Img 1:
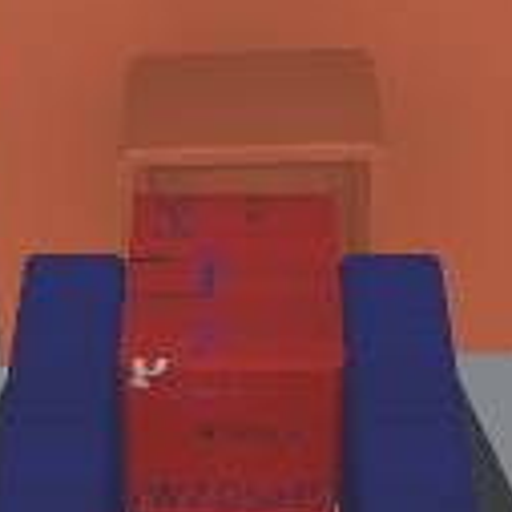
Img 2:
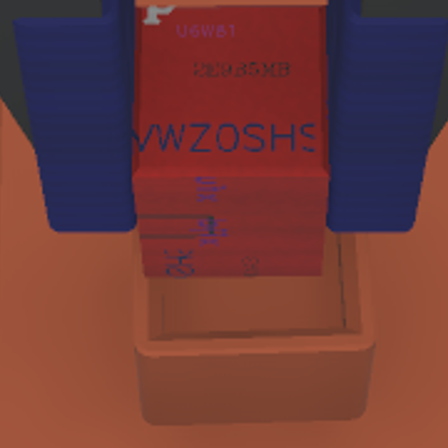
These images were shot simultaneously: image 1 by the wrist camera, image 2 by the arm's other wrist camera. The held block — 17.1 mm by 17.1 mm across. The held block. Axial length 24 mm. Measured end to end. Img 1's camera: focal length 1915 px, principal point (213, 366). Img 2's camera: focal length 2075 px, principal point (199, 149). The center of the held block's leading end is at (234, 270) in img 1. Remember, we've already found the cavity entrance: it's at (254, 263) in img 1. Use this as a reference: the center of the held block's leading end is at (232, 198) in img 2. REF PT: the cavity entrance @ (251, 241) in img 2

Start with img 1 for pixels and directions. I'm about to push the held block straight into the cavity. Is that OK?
No. Tilt the held block's back end 3° nearer to the camera, pivoting on its leading end. Turn it 2° anticlockwise, as seen from its back end. Shift the held block 2 mm to the right and 2 mm further from the camera. Then guide it straight in.

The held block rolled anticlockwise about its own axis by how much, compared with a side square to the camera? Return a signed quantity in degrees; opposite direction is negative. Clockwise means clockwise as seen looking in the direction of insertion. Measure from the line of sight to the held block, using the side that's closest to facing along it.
1

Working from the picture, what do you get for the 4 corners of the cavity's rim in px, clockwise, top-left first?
(149, 180), (353, 174), (353, 341), (161, 346)

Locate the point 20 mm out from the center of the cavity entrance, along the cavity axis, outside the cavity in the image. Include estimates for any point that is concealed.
(256, 394)

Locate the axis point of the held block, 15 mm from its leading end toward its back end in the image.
(232, 377)

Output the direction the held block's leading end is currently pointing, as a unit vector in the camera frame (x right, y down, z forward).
[0.02, -0.63, 0.78]

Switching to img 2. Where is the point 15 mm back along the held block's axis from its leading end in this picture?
(231, 131)

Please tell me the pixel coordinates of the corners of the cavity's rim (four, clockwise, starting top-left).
(159, 165), (335, 160), (346, 321), (163, 327)

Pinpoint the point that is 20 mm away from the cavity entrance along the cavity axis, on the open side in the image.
(252, 144)

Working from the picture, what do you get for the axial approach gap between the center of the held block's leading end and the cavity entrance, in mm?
5 mm

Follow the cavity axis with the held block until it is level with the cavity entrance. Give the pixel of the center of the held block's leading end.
(232, 221)

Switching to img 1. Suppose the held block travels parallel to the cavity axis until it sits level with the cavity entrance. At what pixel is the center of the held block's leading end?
(234, 241)
